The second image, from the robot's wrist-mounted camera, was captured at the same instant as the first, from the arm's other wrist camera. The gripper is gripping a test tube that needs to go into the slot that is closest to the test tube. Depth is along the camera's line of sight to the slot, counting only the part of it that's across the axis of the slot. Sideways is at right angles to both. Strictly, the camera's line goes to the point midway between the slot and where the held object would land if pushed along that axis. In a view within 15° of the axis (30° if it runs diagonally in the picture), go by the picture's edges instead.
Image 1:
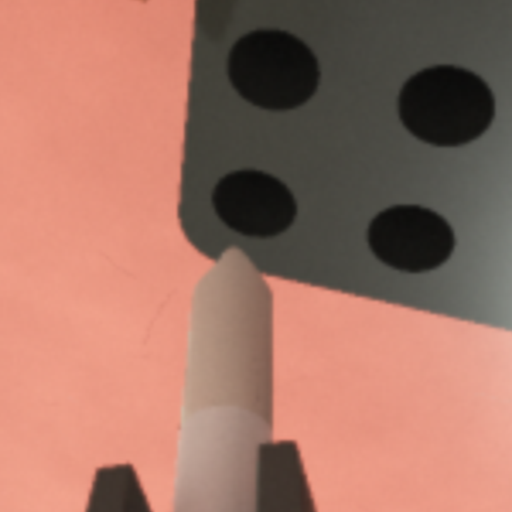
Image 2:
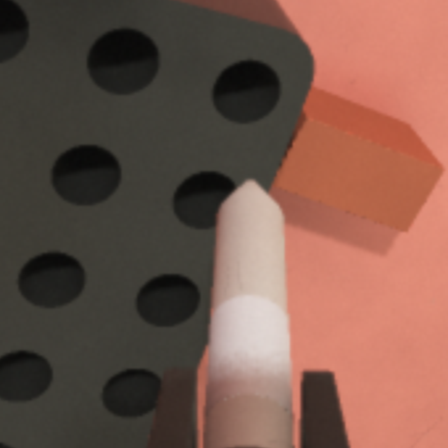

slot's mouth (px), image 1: (254, 204)
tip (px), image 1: (234, 255)
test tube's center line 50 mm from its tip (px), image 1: (223, 486)
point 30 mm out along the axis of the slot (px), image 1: (215, 314)
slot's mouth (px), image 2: (246, 92)
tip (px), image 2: (250, 187)
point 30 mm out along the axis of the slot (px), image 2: (277, 156)
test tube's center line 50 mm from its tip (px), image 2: (249, 364)
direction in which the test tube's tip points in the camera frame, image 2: [0.04, -0.39, 0.92]
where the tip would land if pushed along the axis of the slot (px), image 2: (227, 128)
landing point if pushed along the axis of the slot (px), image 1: (266, 163)

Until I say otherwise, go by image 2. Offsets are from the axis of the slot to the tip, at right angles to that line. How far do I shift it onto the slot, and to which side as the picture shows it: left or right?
7.4 mm to the right

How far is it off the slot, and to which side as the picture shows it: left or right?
7.4 mm to the left

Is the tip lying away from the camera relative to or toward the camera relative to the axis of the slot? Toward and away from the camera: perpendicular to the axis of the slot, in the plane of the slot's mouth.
away

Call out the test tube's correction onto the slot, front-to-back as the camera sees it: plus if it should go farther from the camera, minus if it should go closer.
-6.8 mm

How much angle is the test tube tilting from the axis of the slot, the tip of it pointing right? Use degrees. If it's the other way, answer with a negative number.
12

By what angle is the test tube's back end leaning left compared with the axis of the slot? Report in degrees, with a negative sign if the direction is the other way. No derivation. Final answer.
12
